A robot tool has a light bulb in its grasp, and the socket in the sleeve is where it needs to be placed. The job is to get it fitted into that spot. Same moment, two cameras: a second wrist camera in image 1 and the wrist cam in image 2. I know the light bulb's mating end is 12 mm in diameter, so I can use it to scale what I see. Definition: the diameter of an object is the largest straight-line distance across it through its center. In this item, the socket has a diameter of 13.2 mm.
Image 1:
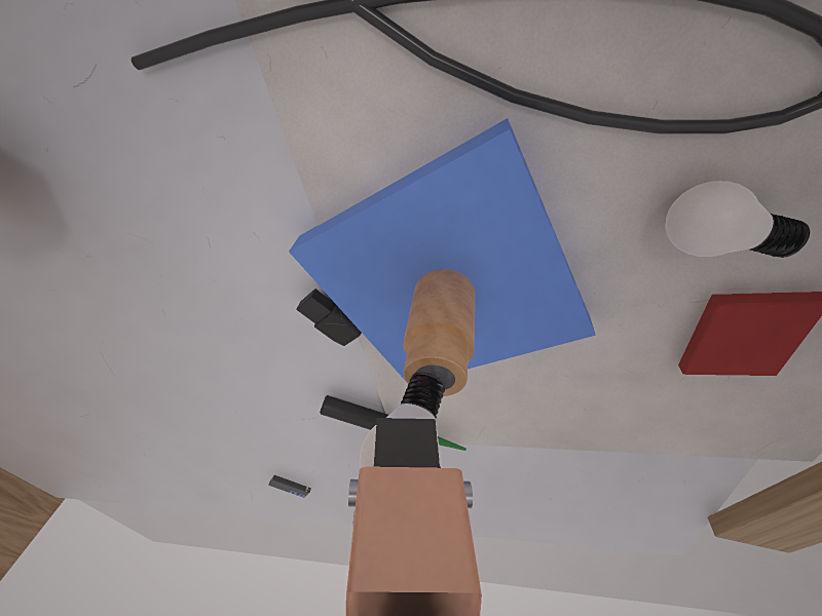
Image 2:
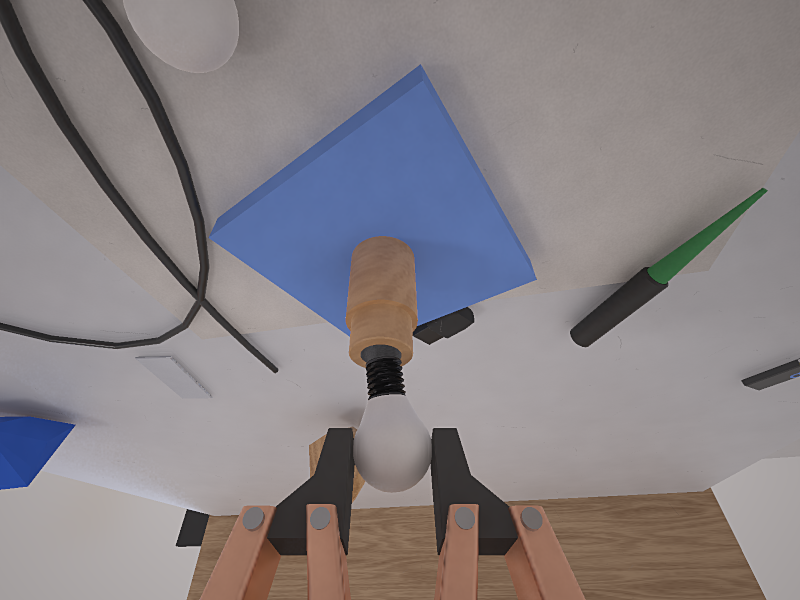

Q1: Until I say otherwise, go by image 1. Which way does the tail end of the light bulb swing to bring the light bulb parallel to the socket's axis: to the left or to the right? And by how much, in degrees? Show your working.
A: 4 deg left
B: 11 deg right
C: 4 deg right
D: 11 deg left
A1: Leading end at (428, 382)
10 mm back along its center line: (418, 409)
If it were straight, that would be at (425, 408)
The difference has a component of 6.3 px to the left
At about 3.3 px/mm, that's 6.3 / 3.3 = 1.9 mm
Its tail end leans asin(1.9 / 10) = 11° that way, so its leading end points to the right
Answer: B

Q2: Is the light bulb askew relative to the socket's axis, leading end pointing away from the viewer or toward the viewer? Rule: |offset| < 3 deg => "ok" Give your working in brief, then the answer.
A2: Leading end at (428, 382)
10 mm back along its center line: (418, 409)
If it were straight, that would be at (425, 408)
The difference has a component of 2.0 px away from the viewer
At about 1.85 px/mm, that's 2.0 / 1.85 = 1.1 mm
Its tail end leans asin(1.1 / 10) = 6° that way, so its leading end points toward the viewer
Answer: toward

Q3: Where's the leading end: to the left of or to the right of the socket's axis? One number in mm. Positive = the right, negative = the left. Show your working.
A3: Leading end at (428, 382), socket at (434, 378)
Gap along the axis ≈ 1.4 mm
Pushed straight in, it lands at (428, 378)
Its miss has a component of 5.9 px to the left
Scale that way ≈ 3.1 px/mm
Offset = 5.9 / 3.1 = 1.9 mm
Answer: -1.9

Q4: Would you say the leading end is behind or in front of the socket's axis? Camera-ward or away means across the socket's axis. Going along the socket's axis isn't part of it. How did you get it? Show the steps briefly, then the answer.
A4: Image 1: leading end at (428, 382), socket at (434, 378)
Image 2: leading end at (383, 362), socket at (381, 355)
Let g be the gap along the axis, d the offset away from image 1's camera, and s the offset to the right in image 1
s ≈ -1.9 mm
In image 1 it looks 1.5 mm out along the axis: 0.79 g + 0.61 d + 0.01 s = 1.5
In image 2 it looks 0.8 mm across the axis (right is positive): 1.0 d - 0.05 s = 0.8
Solving: g = 1.4 mm, d = 0.7 mm
Answer: behind
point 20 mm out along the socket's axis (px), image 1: (428, 434)
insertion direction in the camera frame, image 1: [0.15, -0.67, 0.73]
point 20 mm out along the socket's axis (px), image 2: (379, 416)
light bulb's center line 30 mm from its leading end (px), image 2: (394, 463)
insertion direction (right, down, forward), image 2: [0.00, -0.78, 0.62]
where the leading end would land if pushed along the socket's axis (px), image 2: (383, 358)

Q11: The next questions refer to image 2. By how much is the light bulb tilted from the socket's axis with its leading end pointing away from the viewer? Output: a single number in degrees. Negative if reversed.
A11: -11

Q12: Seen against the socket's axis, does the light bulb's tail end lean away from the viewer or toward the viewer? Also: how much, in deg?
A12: away, 11 deg
